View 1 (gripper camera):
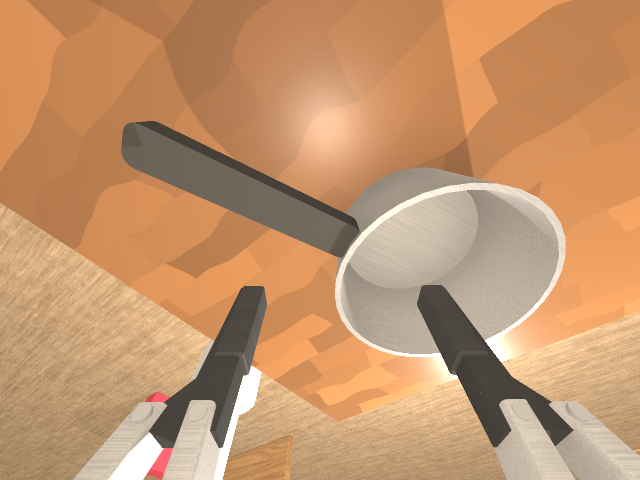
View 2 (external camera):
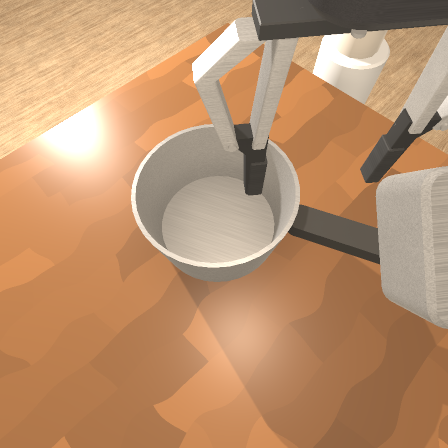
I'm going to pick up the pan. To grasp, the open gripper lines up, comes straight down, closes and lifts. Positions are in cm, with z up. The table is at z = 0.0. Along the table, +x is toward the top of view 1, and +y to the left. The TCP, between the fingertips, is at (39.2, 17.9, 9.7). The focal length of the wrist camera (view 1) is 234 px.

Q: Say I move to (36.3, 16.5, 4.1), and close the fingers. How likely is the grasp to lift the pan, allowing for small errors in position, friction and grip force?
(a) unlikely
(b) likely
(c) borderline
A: b

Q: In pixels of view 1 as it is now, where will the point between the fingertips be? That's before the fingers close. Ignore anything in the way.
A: (352, 271)

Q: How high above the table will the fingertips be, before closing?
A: 4.1 cm
